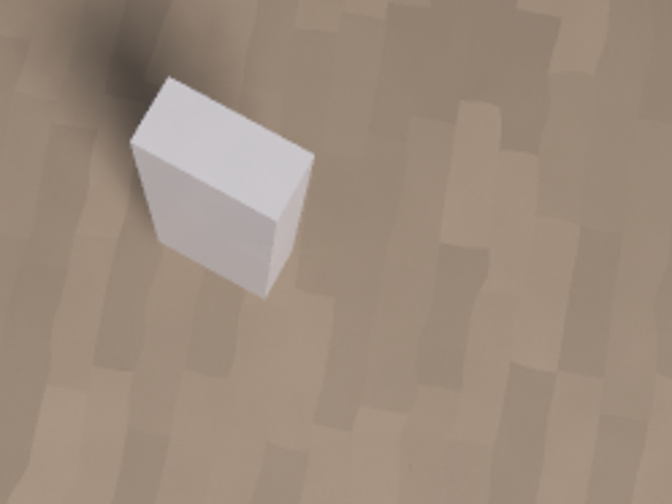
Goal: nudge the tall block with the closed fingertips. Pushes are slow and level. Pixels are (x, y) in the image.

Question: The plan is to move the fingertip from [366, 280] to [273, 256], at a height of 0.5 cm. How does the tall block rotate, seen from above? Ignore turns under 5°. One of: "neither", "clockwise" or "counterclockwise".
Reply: neither
